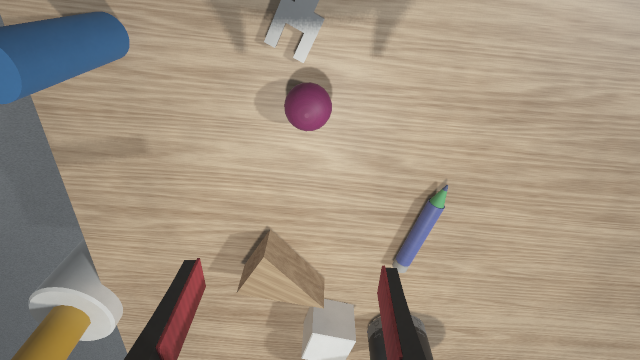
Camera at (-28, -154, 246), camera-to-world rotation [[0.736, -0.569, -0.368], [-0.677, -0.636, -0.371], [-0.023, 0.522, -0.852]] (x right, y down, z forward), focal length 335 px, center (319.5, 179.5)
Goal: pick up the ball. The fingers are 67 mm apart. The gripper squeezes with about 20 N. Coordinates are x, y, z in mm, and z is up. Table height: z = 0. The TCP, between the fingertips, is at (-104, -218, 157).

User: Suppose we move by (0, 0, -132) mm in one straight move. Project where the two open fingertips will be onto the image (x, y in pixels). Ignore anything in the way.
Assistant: (262, 132) and (355, 136)

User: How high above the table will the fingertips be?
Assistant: 24 mm

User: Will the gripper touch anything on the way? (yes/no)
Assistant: no

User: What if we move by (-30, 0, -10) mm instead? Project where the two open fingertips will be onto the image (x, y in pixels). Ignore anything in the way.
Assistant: (169, 287) and (321, 293)

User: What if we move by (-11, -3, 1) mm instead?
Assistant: (193, 291) and (362, 297)

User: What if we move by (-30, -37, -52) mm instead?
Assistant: (251, 263) and (365, 267)

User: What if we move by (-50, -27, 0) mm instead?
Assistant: (184, 353) and (328, 358)

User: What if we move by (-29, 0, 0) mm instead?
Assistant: (161, 305) and (323, 311)

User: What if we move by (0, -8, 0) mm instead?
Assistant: (219, 282) and (391, 289)

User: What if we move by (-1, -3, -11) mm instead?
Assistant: (215, 258) and (377, 264)

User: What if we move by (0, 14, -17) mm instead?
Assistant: (188, 221) and (352, 228)
